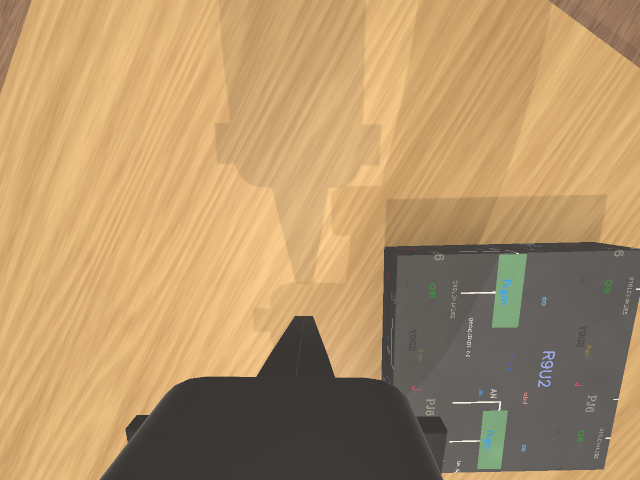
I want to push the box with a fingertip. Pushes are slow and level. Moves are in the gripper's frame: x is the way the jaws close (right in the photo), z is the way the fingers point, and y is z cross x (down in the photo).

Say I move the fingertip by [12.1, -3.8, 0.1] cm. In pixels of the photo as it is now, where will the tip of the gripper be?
[484, 267]

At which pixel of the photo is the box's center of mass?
[493, 357]

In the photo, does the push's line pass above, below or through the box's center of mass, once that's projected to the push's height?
Above it

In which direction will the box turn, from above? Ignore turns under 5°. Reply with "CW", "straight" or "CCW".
CW

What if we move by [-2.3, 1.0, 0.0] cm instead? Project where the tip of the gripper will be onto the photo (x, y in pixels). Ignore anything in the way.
[271, 331]

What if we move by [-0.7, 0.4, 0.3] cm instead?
[295, 321]

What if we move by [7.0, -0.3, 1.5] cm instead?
[398, 306]

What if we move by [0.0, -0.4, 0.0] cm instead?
[303, 313]
